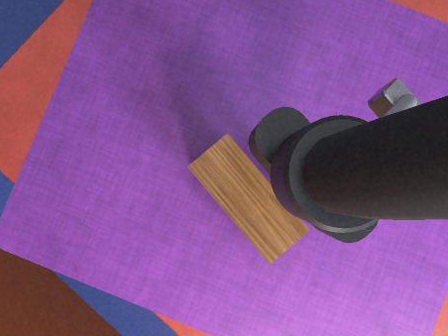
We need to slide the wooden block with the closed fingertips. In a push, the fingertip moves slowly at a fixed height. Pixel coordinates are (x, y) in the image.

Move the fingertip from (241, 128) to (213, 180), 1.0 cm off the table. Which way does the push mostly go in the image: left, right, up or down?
down

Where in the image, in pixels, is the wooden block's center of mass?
(245, 196)

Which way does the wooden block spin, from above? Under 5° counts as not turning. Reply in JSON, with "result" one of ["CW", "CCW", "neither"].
{"result": "CCW"}
